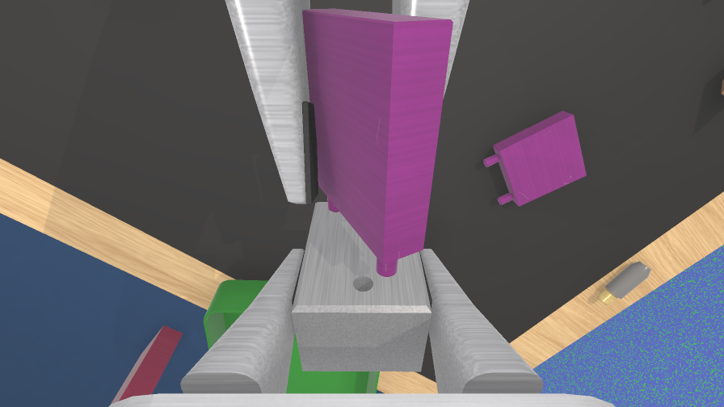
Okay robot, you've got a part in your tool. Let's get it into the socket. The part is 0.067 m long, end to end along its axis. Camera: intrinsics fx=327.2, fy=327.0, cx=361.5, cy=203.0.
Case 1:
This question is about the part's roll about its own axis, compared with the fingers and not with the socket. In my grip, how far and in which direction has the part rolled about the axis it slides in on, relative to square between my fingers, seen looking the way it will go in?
27.5° counterclockwise
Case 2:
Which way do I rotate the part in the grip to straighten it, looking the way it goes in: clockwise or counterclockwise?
clockwise
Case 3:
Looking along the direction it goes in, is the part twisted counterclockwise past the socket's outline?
Yes.
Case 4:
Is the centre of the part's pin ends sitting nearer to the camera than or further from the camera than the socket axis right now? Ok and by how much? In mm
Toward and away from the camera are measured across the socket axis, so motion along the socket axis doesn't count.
Nearer, 6.7 mm
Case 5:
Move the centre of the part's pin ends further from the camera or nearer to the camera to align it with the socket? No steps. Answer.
Further
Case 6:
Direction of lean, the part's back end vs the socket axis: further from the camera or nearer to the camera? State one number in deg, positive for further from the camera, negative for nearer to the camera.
+1.3
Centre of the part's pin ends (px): (358, 235)
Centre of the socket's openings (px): (363, 245)
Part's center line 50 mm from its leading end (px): (356, 88)
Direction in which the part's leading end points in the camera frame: [0.00, 0.84, 0.54]
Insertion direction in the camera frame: [0.00, 0.83, 0.56]
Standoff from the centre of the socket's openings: 10.5 mm
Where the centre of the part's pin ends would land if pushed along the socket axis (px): (358, 257)
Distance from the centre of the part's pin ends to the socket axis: 7.0 mm
